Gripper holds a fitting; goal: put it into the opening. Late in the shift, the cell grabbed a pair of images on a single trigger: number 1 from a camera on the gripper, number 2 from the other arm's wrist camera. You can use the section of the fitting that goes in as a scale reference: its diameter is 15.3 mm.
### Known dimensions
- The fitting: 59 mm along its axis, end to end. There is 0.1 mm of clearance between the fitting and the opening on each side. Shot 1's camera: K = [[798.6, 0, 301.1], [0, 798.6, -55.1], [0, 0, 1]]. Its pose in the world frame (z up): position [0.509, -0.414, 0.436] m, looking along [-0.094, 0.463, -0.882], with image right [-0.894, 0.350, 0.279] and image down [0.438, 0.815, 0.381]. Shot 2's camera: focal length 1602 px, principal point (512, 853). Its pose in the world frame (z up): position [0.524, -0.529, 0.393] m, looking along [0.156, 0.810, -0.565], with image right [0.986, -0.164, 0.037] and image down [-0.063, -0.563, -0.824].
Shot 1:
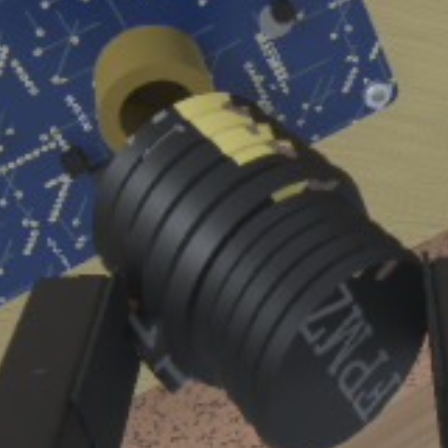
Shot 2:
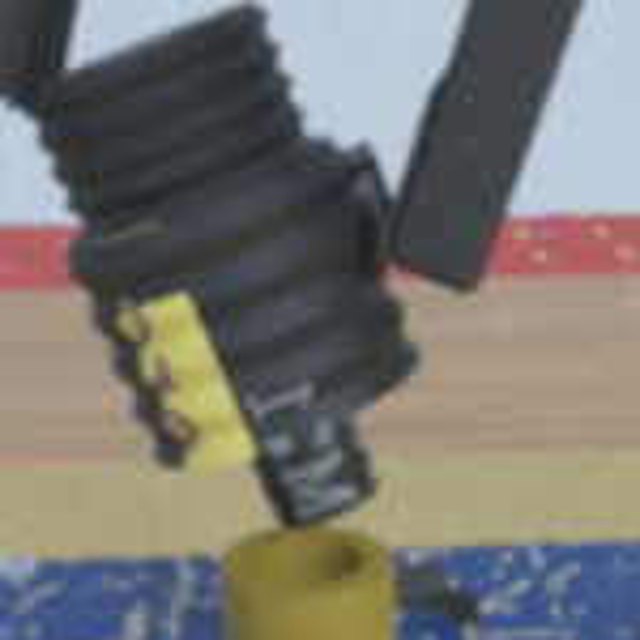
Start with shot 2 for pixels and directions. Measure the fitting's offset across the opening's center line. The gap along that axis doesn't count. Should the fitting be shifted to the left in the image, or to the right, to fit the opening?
It should be shifted to the left.

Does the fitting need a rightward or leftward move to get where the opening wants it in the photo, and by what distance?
Leftward, 3.0 mm

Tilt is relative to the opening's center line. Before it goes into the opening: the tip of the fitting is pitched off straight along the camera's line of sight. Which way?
Toward the lens

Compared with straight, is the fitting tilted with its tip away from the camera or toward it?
It's tilted with its tip toward the camera.

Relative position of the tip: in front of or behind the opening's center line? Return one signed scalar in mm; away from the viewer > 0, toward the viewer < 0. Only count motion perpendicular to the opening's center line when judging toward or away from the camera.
3.7

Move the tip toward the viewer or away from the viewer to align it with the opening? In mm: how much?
3.7 mm toward

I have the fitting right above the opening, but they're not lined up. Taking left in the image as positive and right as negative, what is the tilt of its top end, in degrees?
20°
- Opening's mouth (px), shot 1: (158, 113)
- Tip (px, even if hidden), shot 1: (155, 153)
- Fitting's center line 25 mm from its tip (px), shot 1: (223, 223)
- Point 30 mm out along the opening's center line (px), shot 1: (180, 216)
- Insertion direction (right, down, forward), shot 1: [-0.28, -0.38, 0.88]
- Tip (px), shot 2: (328, 503)
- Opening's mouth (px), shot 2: (308, 559)
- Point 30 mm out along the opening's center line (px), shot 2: (300, 340)
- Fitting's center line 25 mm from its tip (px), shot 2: (255, 327)
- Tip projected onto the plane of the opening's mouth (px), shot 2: (330, 548)
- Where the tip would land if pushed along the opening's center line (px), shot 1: (151, 133)
